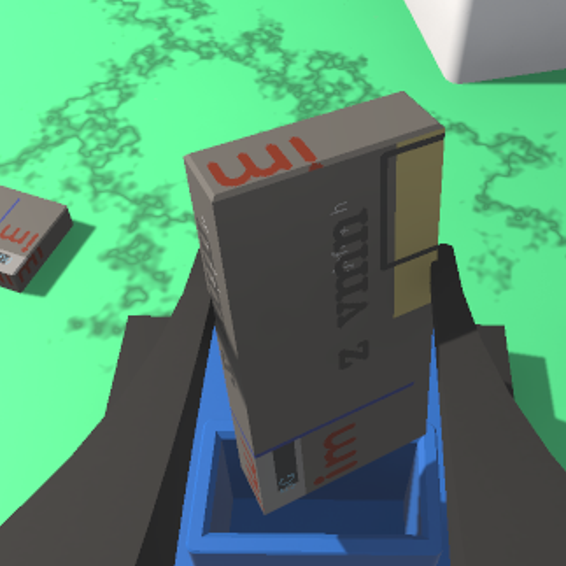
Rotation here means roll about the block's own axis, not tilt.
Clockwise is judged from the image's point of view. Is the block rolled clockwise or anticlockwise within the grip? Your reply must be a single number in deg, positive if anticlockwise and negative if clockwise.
29
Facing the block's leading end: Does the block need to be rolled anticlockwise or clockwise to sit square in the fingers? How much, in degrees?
29° anticlockwise
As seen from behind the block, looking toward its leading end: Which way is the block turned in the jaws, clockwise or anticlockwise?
Anticlockwise
